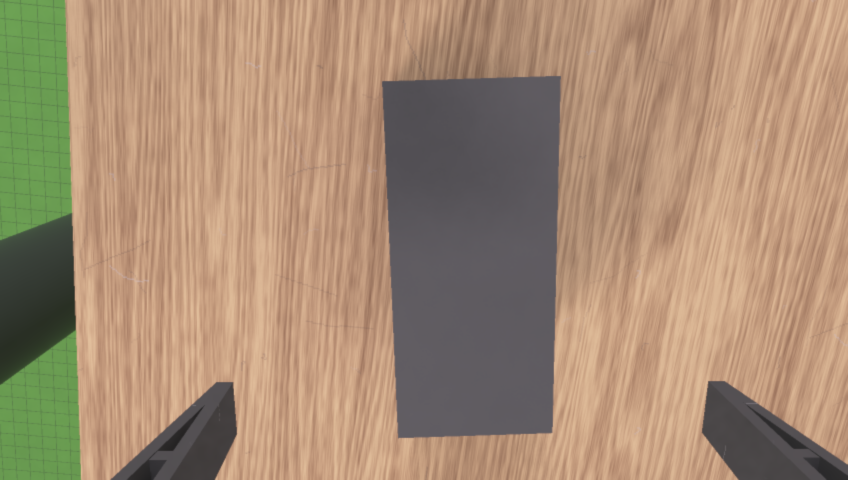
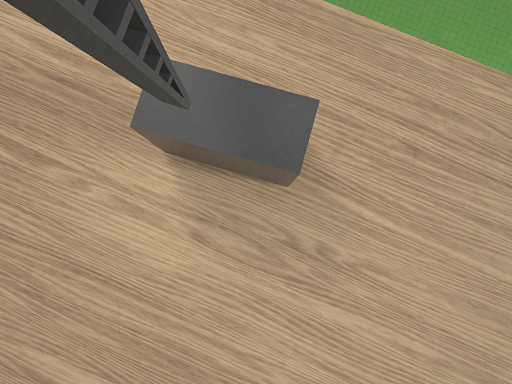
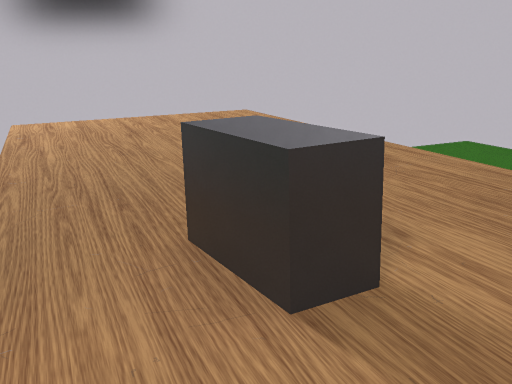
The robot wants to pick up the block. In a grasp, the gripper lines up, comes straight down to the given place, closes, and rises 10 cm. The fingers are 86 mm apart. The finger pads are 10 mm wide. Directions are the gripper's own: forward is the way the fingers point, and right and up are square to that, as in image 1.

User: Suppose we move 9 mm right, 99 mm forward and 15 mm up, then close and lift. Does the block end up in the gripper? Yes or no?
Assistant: No

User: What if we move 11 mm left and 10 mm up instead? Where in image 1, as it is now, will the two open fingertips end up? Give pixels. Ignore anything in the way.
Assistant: (167, 358) and (648, 357)

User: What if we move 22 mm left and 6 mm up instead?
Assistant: (108, 378) and (586, 377)
